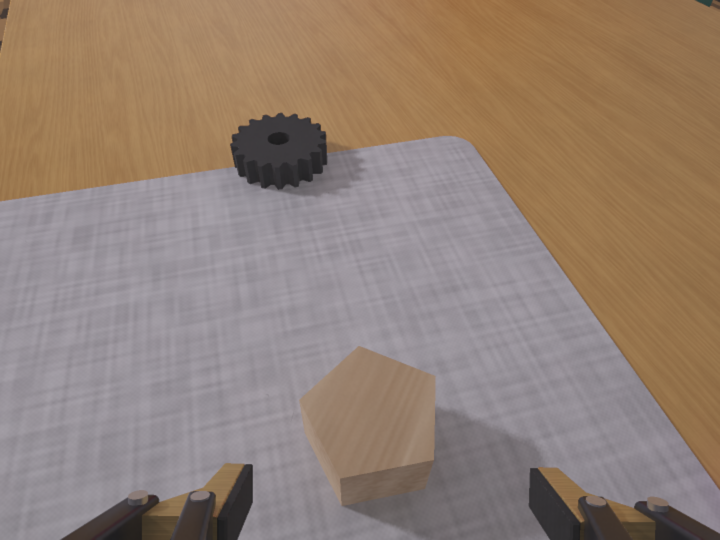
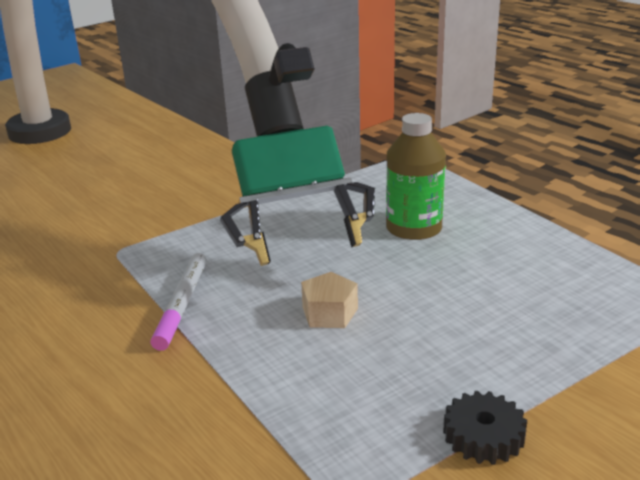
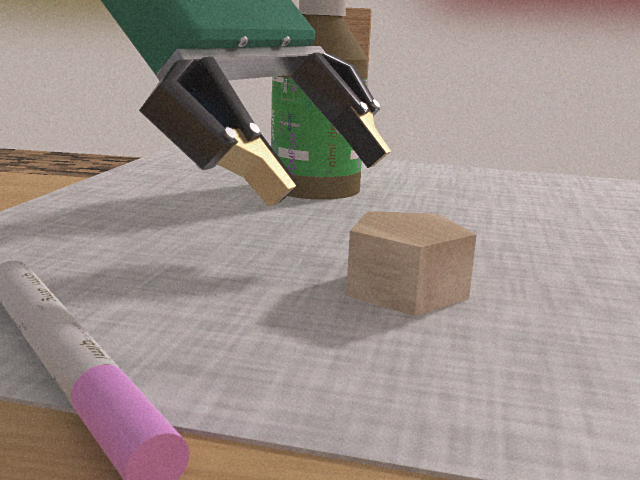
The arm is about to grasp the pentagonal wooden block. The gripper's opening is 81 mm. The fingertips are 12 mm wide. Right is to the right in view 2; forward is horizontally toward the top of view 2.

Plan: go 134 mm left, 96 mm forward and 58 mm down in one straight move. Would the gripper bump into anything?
Yes
